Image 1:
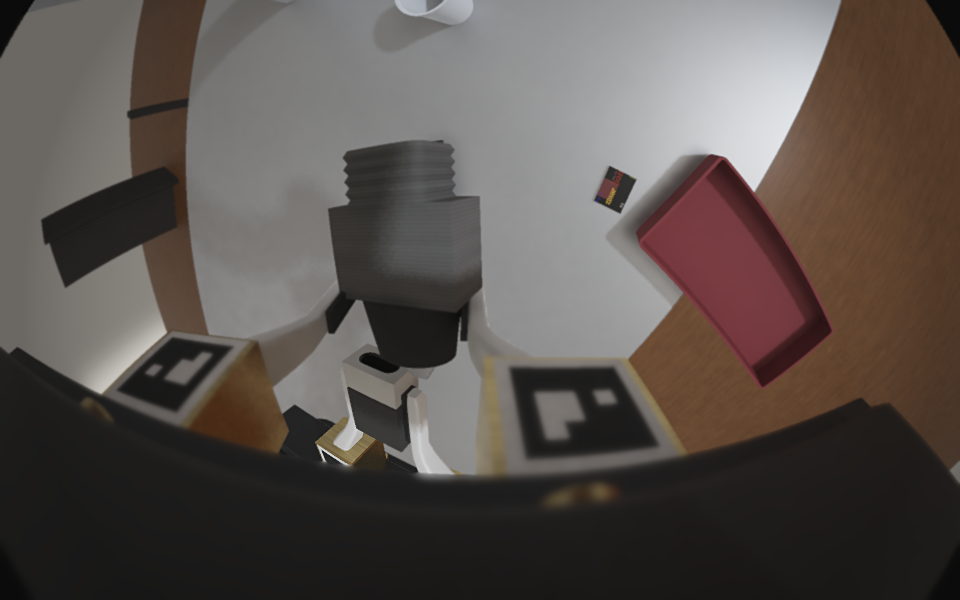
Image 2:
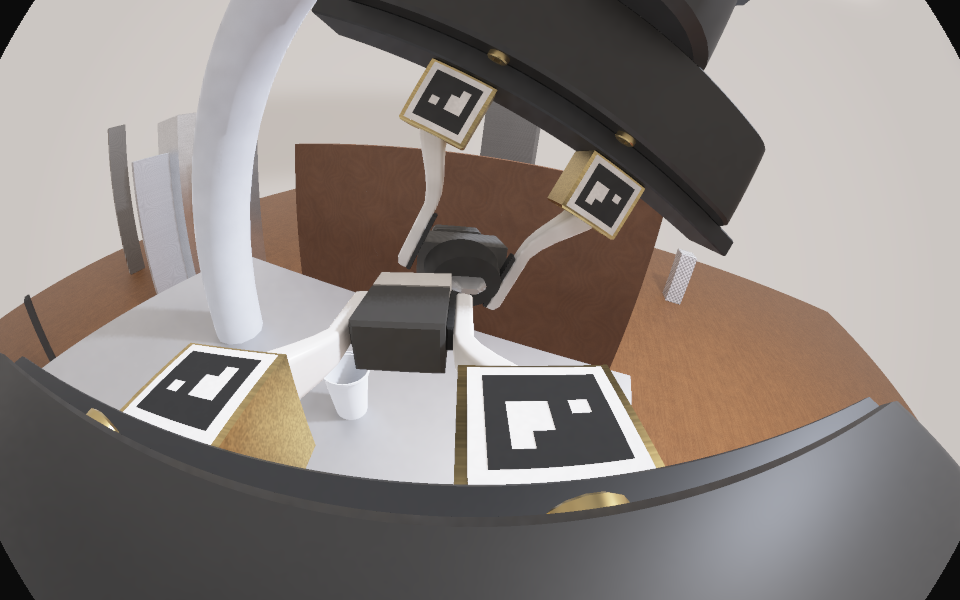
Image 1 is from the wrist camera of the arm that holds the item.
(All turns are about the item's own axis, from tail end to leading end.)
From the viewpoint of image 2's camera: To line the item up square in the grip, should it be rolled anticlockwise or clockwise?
Clockwise

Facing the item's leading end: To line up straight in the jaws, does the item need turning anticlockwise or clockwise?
Clockwise
